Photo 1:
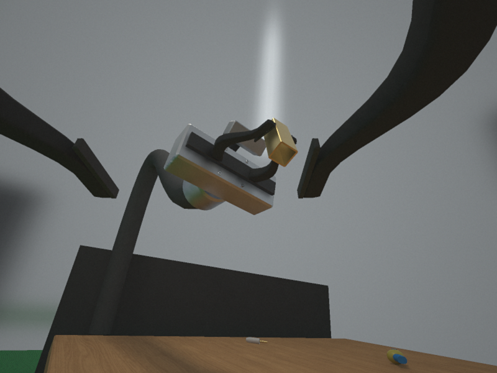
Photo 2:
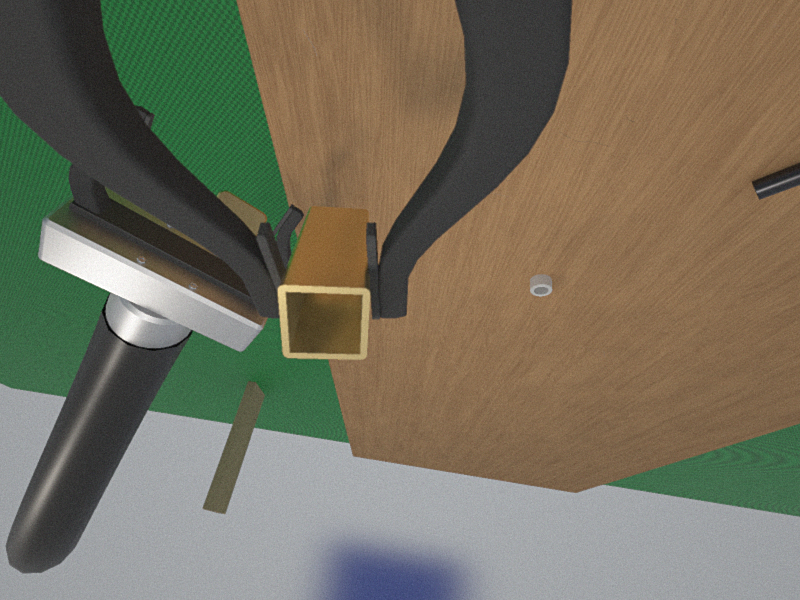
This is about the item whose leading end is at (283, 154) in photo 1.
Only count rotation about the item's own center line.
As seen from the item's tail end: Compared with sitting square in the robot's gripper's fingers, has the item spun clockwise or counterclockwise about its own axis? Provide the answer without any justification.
Clockwise
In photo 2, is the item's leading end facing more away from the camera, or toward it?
Away
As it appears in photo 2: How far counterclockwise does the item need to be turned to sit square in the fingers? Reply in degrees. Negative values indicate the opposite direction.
+4
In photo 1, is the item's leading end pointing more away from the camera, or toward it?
Toward
